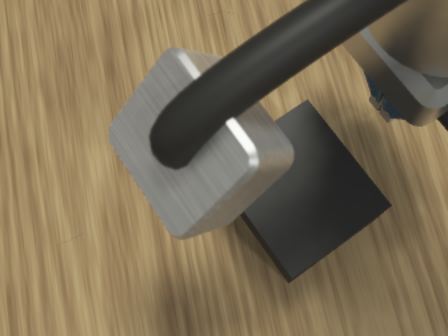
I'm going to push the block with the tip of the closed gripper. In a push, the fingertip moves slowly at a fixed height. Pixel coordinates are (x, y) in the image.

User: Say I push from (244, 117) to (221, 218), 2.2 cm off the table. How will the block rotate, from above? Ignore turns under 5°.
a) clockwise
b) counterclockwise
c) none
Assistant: b

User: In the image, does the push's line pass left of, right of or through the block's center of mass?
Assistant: Left of it

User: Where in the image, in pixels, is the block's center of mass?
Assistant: (297, 194)

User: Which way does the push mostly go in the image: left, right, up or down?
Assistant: down
